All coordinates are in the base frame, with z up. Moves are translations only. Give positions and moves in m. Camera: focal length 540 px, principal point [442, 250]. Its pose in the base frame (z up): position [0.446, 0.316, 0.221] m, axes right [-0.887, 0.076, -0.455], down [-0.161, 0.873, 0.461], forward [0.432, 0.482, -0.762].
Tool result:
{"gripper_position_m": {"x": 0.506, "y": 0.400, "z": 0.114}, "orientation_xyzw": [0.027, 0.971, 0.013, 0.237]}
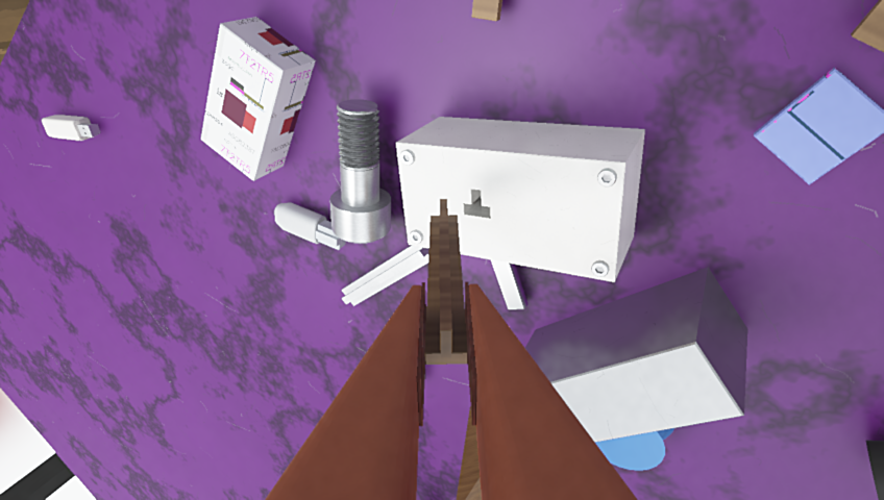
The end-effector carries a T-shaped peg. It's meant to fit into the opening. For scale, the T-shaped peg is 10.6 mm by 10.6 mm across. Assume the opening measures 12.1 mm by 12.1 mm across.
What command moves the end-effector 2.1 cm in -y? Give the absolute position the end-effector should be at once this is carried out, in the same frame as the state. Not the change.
{"x": 0.506, "y": 0.379, "z": 0.114}
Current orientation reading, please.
[0.027, 0.971, 0.013, 0.237]
